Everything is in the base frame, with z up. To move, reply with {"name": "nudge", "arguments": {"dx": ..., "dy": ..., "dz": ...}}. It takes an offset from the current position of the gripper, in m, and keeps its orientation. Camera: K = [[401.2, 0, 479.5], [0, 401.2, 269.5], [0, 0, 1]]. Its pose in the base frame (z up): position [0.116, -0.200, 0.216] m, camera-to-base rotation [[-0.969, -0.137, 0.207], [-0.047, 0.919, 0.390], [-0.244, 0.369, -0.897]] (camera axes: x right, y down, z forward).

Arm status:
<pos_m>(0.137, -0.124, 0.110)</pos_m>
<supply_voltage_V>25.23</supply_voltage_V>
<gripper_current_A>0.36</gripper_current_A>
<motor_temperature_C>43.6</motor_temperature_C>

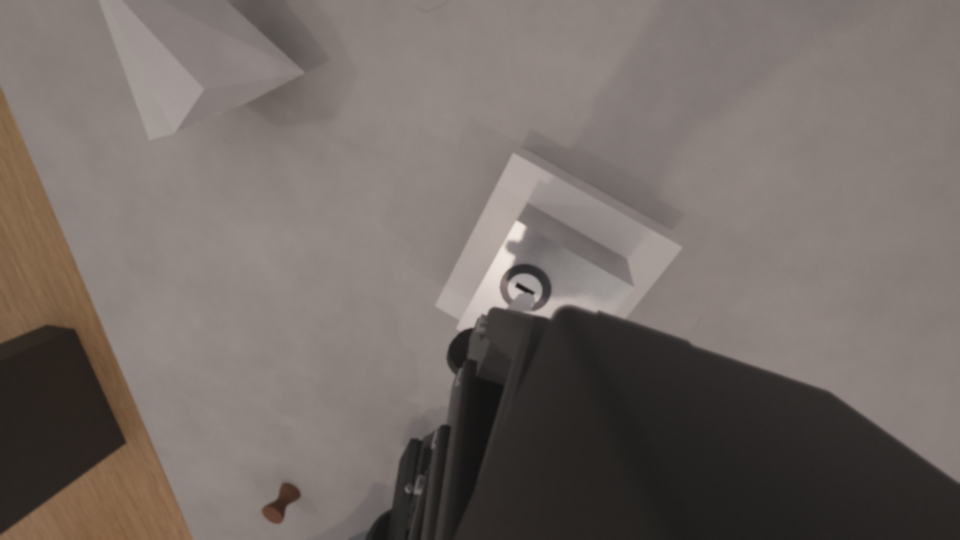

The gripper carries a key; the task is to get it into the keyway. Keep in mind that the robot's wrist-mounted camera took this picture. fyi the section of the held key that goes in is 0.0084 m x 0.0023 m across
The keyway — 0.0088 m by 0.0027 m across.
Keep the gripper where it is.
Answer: {"name": "nudge", "arguments": {"dx": 0.000, "dy": 0.000, "dz": 0.000}}

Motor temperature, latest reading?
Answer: 43.6 C

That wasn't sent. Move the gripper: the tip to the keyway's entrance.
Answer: {"name": "nudge", "arguments": {"dx": 0.004, "dy": 0.002, "dz": -0.011}}
